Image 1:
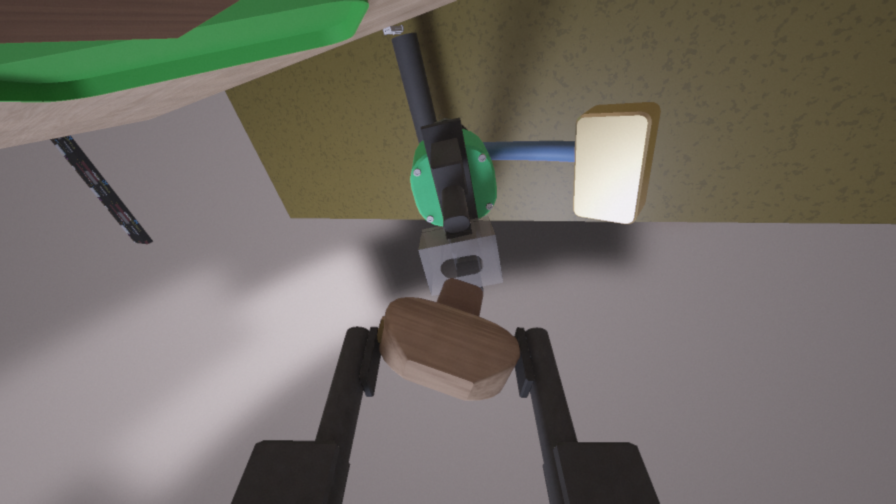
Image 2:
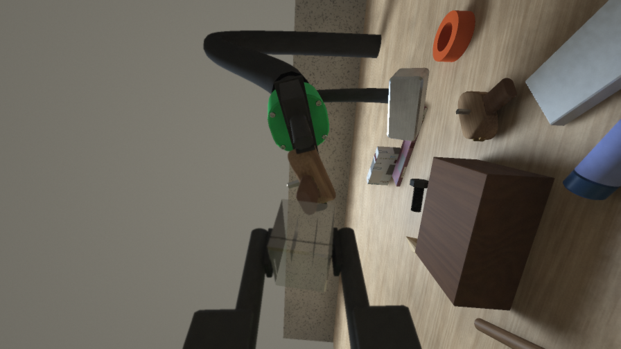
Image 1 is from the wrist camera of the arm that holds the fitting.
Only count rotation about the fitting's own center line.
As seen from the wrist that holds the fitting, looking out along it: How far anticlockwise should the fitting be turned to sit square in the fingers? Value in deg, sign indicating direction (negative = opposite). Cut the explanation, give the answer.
14

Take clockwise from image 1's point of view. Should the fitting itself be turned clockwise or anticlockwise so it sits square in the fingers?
anticlockwise

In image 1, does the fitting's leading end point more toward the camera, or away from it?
away
